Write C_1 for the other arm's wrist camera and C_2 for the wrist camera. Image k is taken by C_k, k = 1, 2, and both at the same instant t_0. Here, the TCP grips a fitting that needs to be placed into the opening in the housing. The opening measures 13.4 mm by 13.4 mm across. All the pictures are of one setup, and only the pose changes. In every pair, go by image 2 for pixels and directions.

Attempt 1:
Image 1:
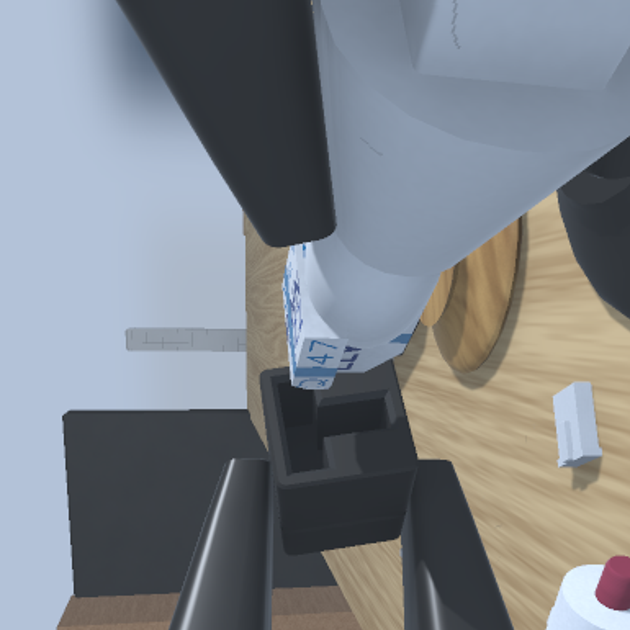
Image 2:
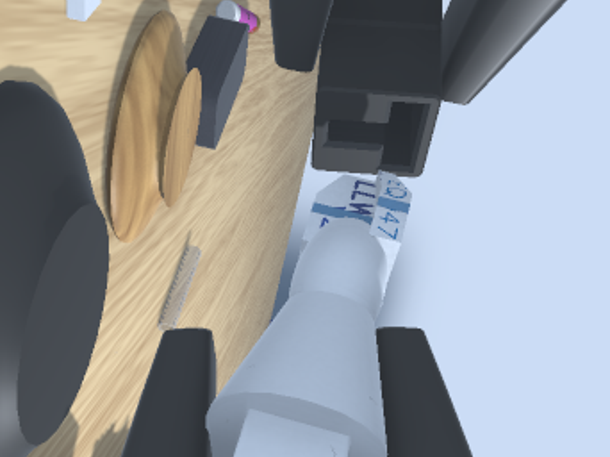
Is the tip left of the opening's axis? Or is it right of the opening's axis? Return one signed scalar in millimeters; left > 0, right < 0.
0

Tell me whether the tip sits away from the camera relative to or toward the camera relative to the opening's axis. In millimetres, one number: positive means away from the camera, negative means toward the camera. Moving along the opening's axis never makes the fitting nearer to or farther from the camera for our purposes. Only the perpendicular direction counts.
4
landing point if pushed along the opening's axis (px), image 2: (367, 153)
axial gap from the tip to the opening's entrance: 6 mm

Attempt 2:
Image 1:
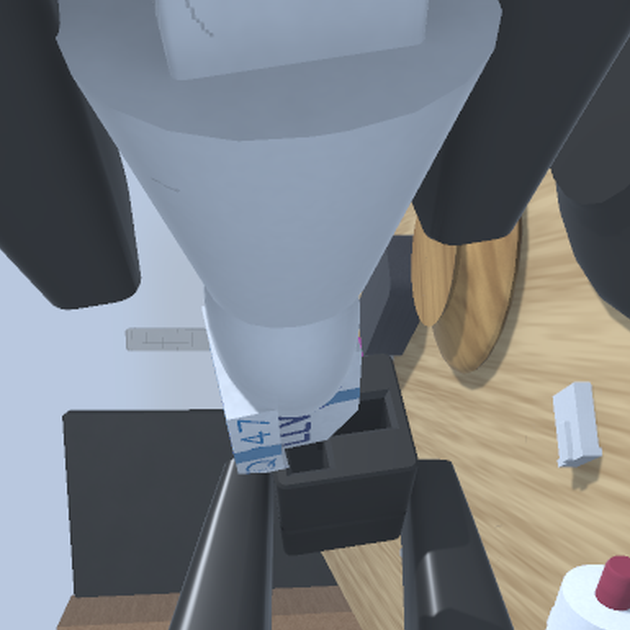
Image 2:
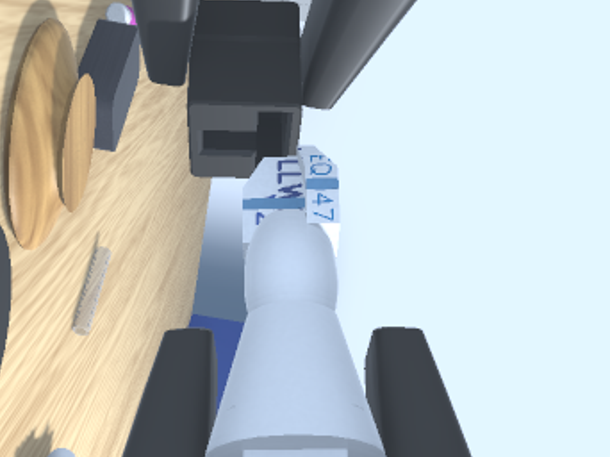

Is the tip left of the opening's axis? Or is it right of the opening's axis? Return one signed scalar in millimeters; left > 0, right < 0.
-7

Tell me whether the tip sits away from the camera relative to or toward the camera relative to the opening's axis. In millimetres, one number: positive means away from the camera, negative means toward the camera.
-8
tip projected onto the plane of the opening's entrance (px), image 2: (287, 109)
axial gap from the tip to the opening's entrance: 10 mm

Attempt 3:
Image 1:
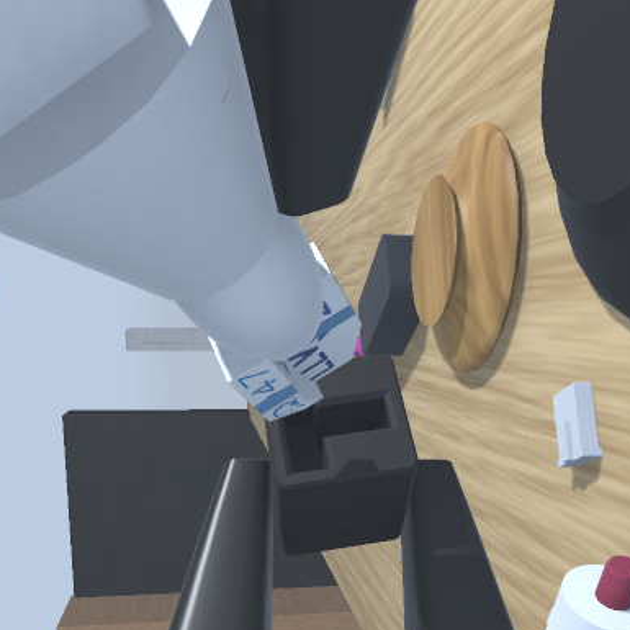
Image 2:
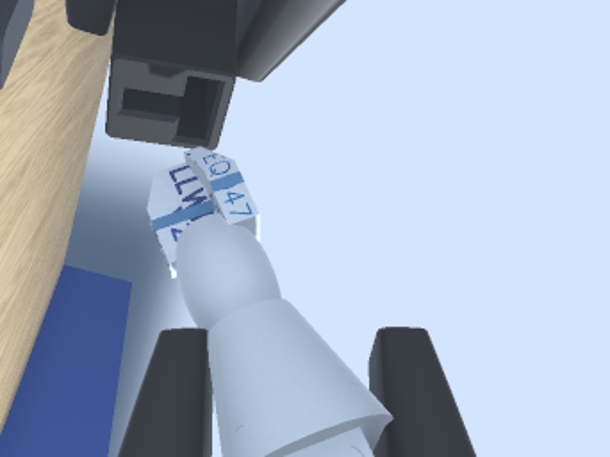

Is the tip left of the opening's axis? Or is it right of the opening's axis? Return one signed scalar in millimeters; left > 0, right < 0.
-2

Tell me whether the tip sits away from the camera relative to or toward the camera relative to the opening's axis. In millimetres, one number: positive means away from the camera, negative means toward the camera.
0
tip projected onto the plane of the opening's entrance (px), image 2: (181, 111)
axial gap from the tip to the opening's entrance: 11 mm

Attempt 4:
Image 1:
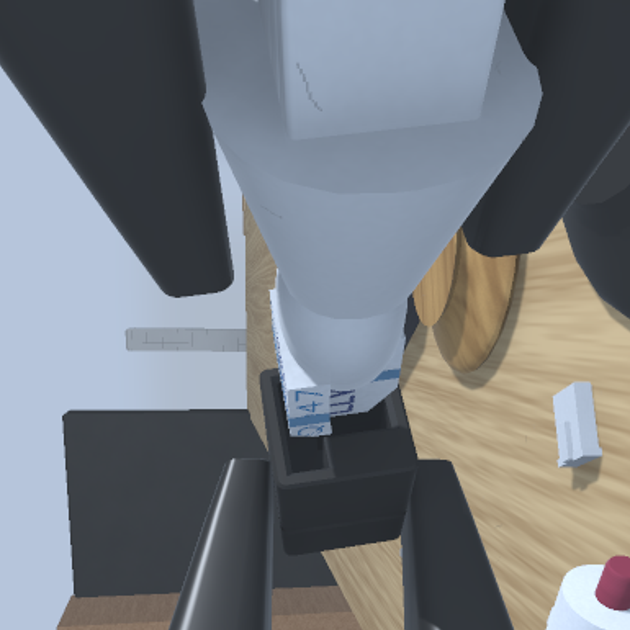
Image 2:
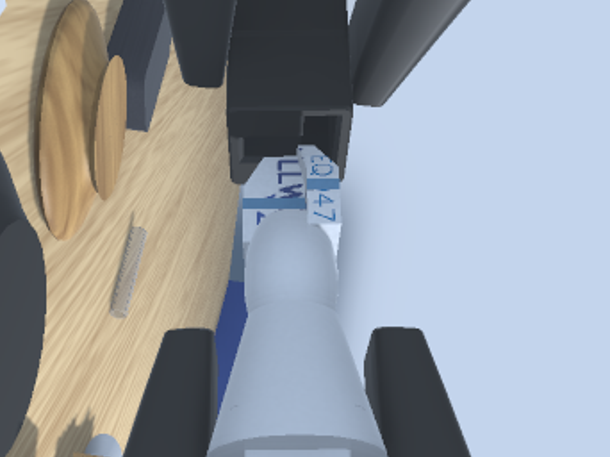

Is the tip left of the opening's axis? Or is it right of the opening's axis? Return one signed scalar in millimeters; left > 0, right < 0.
0

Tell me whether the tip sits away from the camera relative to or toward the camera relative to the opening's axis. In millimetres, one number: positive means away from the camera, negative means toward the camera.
0
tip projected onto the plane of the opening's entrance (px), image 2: (288, 149)
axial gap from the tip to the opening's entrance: 2 mm
